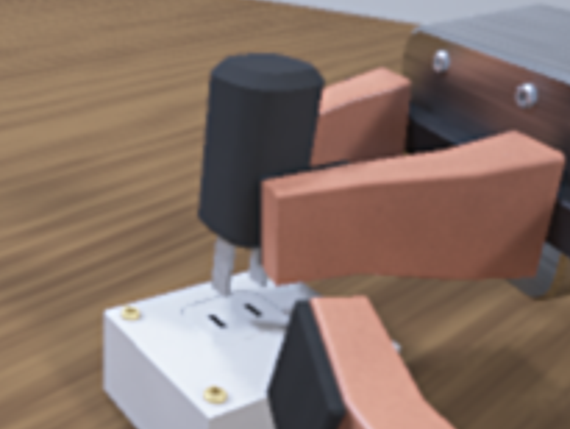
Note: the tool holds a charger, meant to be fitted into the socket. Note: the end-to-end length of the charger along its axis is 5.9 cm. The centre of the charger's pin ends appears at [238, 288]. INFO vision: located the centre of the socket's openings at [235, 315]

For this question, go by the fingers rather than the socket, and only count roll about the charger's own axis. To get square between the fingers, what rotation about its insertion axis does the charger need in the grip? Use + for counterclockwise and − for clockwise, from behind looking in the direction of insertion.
-19°

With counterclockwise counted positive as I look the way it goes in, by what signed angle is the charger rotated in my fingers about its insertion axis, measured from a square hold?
19°
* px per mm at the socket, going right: 3.6
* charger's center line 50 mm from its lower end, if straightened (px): [263, 104]
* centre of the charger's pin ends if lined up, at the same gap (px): [239, 287]
